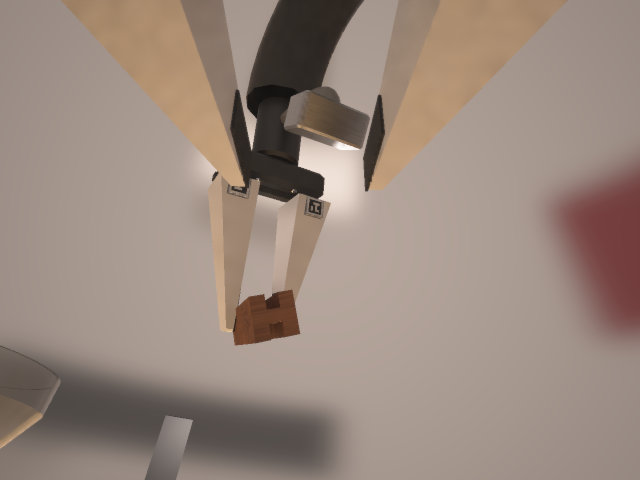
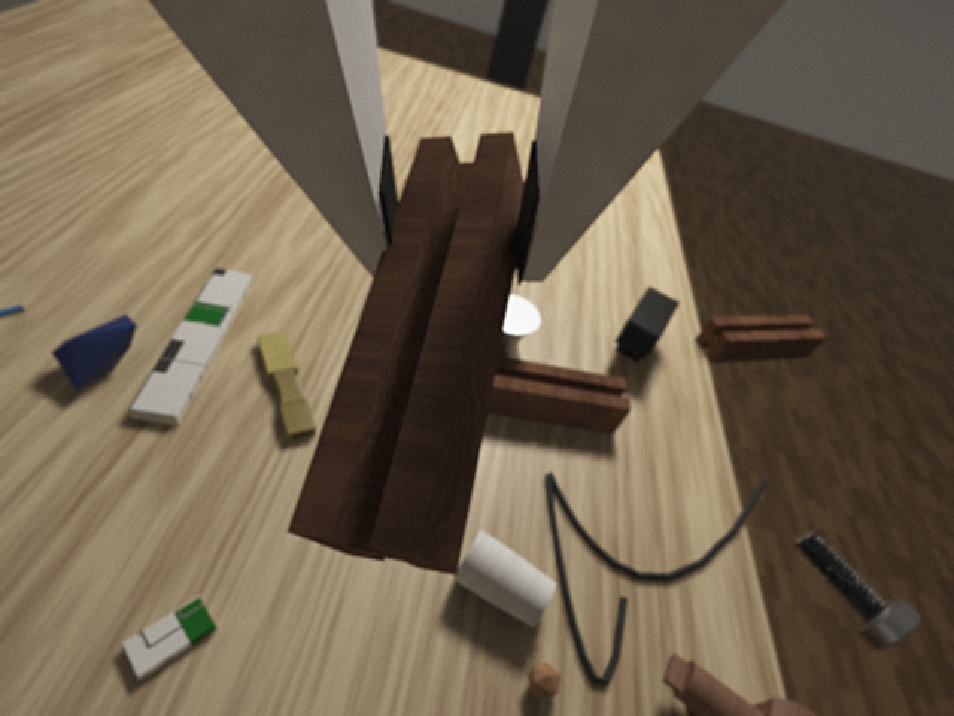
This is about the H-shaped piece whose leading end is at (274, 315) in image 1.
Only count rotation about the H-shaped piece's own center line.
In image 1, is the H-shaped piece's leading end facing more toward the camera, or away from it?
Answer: toward
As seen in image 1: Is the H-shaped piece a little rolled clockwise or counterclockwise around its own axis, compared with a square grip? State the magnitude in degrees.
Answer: counterclockwise, 16°
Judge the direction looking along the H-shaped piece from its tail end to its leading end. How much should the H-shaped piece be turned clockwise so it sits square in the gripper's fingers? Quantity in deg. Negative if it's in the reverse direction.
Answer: -16
